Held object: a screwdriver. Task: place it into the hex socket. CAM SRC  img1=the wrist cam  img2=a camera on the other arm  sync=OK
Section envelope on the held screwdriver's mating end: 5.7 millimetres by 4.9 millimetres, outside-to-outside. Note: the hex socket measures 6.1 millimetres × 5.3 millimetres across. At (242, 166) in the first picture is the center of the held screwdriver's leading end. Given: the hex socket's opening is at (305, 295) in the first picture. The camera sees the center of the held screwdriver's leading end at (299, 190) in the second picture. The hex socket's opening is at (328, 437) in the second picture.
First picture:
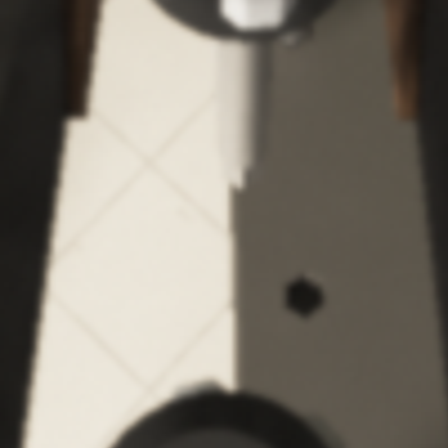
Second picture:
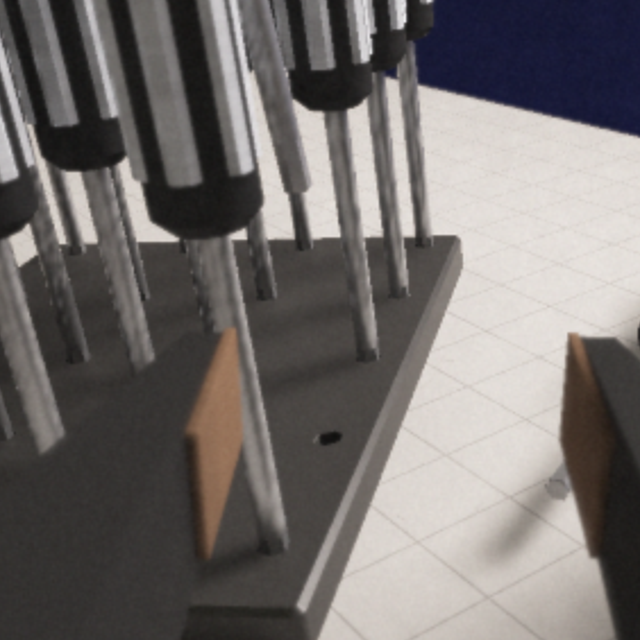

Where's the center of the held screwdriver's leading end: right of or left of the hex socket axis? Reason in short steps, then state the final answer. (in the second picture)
Bottom at (299, 190), hex socket at (328, 437)
Gap along the axis ≈ 58.5 mm
Pushed straight in, it lands at (339, 448)
Its miss has a component of 9.3 px right
Scale that way ≈ 4.57 px/mm
Offset = 9.3 / 4.57 = 2.0 mm
Answer: Right

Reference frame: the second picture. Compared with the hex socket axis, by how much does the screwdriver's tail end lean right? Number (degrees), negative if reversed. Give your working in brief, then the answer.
Bottom at (299, 190)
30 mm back along its center line: (259, 31)
If it were straight, that would be at (273, 29)
The difference has a component of 14.1 px left
At about 5.61 px/mm, that's 14.1 / 5.61 = 2.5 mm
Its tail end leans asin(2.5 / 30) = 5° that way, so its bottom points right
Answer: -5

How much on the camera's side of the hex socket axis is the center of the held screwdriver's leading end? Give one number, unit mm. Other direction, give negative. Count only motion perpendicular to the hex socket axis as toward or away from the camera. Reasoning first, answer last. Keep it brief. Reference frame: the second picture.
Bottom at (299, 190), hex socket at (328, 437)
Gap along the axis ≈ 58.5 mm
Pushed straight in, it lands at (339, 448)
Its miss has a component of 12.3 px closer to the camera
Scale that way ≈ 2.24 px/mm
Offset = 12.3 / 2.24 = 5.5 mm
Answer: 5.5
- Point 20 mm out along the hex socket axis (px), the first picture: (296, 268)
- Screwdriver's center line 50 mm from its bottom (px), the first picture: (243, 27)
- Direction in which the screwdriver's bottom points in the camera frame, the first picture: [-0.07, 0.41, 0.91]
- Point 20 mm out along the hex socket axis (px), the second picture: (315, 357)
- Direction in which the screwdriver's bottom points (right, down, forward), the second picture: [0.16, 0.87, 0.46]
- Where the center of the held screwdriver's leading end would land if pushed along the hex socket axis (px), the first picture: (278, 265)

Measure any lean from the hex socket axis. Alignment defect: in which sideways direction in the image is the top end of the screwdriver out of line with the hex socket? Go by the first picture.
Right

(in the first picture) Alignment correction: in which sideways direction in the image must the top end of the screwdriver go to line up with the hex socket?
Left
